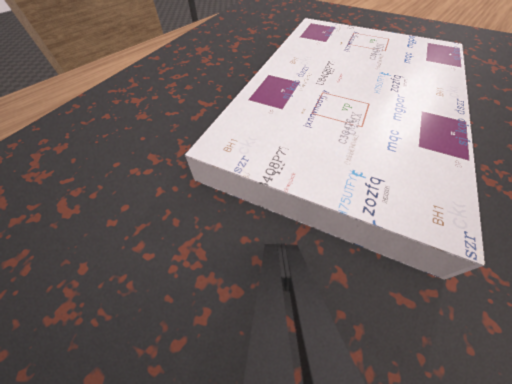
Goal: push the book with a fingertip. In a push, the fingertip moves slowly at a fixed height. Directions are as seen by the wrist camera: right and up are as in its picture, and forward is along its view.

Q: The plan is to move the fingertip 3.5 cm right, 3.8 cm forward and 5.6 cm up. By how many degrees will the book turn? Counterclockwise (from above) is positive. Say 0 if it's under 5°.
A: 0
